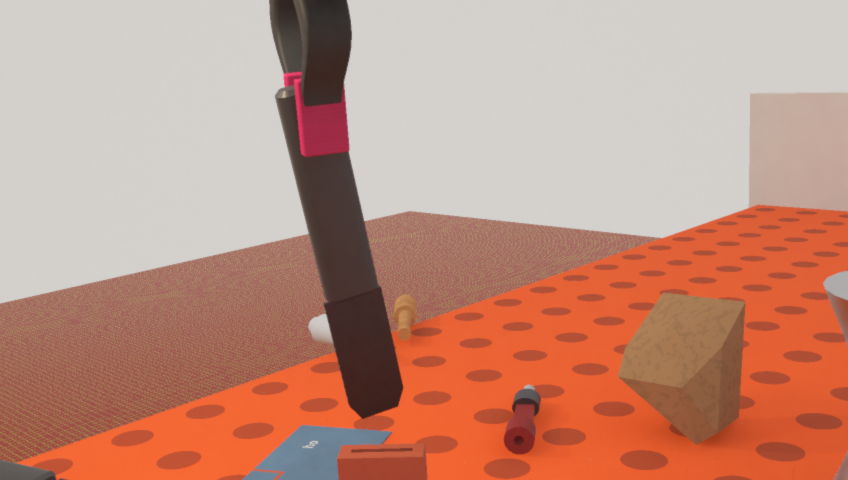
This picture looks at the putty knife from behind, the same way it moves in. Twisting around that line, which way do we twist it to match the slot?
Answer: Clockwise.
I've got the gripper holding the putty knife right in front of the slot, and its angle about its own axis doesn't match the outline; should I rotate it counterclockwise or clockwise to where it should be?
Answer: Rotate it 23° clockwise.
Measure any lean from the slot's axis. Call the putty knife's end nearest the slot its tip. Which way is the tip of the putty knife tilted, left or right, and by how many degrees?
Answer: Right, 8 degrees
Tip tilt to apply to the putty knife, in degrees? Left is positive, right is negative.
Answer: +8°
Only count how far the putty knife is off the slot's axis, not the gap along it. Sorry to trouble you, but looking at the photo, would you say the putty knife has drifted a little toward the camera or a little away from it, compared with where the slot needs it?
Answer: away
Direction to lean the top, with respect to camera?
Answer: Away from the camera.
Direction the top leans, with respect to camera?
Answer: Toward the camera.
